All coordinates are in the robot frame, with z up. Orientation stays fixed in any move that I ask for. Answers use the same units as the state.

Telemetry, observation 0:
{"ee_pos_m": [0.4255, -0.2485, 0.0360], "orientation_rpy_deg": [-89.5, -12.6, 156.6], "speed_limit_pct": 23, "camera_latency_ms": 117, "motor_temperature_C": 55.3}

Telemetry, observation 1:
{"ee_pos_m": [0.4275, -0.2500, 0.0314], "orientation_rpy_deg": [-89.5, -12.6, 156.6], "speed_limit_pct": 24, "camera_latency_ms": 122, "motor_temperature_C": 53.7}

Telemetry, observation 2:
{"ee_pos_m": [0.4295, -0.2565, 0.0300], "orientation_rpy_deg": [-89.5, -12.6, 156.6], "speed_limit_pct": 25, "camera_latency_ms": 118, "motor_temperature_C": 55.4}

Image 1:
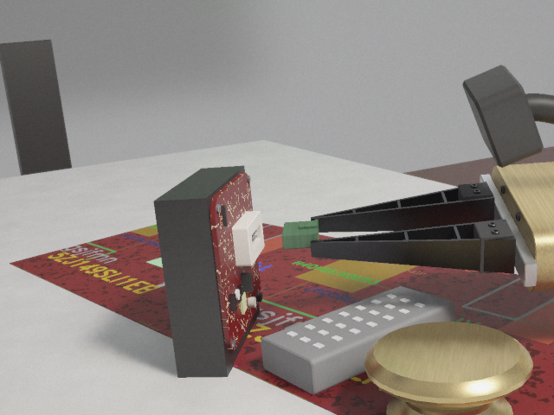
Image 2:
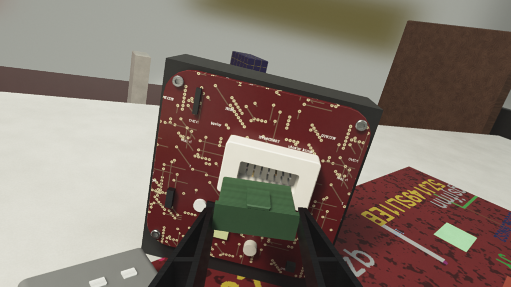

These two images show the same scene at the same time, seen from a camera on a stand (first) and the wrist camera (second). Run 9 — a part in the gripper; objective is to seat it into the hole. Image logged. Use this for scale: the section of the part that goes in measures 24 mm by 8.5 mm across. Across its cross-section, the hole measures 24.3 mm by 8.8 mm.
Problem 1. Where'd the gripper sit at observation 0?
[0.4255, -0.2485, 0.0360]
